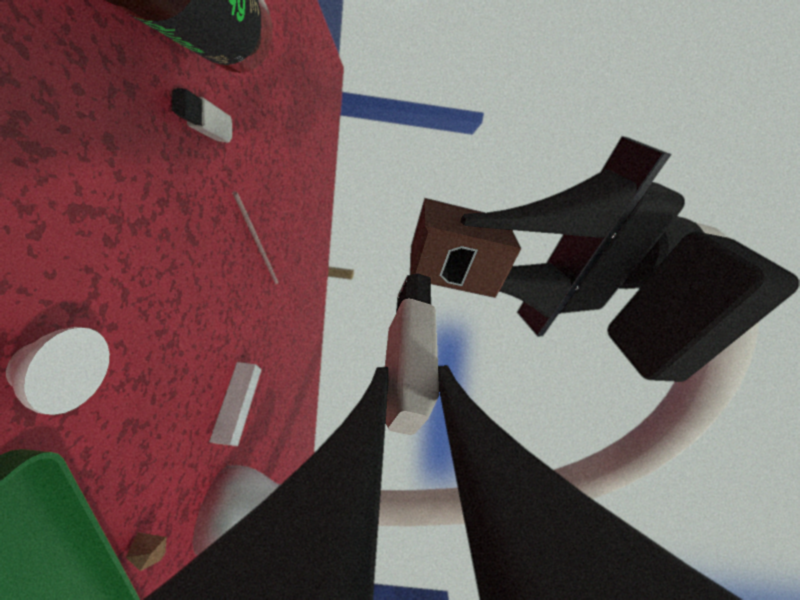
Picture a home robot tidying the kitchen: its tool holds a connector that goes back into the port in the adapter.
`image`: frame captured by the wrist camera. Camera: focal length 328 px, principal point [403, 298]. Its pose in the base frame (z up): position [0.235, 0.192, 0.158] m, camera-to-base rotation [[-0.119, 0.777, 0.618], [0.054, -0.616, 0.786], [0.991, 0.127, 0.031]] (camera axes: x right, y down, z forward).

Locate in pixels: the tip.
[412, 288]
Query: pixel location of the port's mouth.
[457, 265]
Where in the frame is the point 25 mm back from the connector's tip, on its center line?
[410, 334]
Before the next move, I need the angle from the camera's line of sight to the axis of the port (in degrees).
33
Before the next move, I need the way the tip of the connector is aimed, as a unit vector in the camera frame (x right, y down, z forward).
[0.04, -0.68, 0.73]
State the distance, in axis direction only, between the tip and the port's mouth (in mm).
10.1
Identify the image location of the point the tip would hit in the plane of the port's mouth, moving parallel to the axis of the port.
[412, 274]
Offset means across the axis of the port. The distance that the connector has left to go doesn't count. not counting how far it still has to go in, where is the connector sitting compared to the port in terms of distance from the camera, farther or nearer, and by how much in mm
farther, 2.6 mm
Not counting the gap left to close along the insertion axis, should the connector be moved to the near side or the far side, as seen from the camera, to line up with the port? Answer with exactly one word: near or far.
near
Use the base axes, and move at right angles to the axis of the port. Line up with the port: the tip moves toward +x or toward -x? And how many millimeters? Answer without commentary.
7.1 mm -x
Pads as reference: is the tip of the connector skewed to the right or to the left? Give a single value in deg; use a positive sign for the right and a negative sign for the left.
3
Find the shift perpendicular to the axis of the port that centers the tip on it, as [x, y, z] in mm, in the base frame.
[-7.1, 0.4, 18.1]
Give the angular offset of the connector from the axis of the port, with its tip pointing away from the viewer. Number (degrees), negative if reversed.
-4
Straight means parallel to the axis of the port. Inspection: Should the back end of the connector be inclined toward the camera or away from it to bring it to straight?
The back end should be inclined 4° toward the camera.
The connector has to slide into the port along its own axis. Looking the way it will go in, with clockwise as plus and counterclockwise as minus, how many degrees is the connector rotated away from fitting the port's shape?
+7°
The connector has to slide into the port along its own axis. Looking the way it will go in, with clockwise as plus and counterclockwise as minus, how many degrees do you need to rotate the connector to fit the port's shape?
-7°
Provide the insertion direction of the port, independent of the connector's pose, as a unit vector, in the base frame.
[0.00, 1.00, -0.02]
